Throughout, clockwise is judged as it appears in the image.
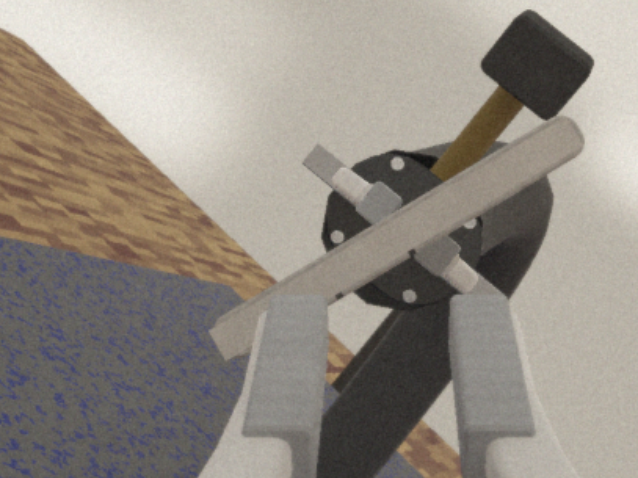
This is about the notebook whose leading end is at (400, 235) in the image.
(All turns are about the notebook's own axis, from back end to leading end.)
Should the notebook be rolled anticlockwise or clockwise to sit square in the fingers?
Anticlockwise
